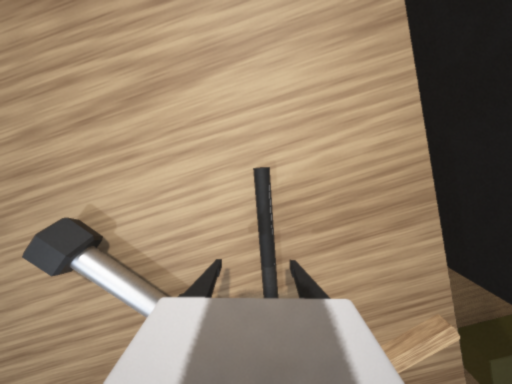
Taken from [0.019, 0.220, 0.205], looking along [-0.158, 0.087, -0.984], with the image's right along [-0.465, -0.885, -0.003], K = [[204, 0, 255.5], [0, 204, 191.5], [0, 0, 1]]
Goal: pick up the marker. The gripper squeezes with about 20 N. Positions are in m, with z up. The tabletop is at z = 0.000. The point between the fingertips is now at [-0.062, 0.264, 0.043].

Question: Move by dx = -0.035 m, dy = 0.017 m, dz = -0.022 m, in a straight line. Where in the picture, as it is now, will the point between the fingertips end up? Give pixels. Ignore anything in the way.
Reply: [256, 287]

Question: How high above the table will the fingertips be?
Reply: 0.021 m

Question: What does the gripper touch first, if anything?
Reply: Nothing

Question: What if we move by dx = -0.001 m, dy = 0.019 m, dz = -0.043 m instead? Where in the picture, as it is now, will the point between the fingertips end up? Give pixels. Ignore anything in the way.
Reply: [240, 251]

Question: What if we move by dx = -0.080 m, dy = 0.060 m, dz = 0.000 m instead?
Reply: [238, 358]

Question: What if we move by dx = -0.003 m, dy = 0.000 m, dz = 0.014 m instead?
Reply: [257, 275]

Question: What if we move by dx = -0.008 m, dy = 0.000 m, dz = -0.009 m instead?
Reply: [259, 264]

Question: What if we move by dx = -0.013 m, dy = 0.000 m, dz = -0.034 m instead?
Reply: [261, 256]

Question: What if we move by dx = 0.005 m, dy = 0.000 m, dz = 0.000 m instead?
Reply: [253, 258]
